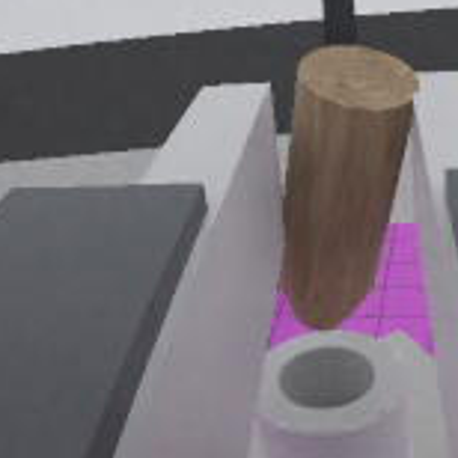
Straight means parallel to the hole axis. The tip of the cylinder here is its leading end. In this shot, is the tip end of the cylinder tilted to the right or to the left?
It's tilted to the left.

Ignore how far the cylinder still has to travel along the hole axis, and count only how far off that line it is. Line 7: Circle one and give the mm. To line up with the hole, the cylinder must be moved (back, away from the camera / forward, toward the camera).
Forward, toward the camera, 5 mm

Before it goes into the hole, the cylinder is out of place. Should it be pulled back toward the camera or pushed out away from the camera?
Pulled back

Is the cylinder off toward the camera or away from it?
away

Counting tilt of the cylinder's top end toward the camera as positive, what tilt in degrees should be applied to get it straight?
-15°

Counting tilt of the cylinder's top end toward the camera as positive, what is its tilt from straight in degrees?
15°
